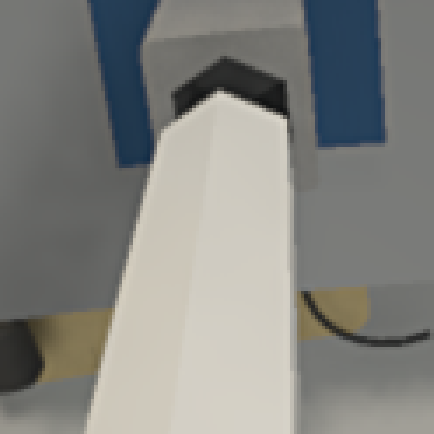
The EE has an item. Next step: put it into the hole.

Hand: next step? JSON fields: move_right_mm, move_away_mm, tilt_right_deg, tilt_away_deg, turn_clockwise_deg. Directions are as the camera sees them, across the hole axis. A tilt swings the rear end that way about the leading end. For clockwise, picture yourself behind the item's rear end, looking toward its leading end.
{"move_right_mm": 0.1, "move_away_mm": -0.2, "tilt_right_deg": 0, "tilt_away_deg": 0, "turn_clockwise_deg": 0}
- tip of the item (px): [228, 157]
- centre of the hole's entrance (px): [232, 117]
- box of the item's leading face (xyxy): [163, 95, 292, 217]
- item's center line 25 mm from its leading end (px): [222, 213]
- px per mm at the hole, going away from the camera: 4.5
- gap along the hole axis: 22.2 mm
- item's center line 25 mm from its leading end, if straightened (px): [223, 213]
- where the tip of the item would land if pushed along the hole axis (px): [231, 118]
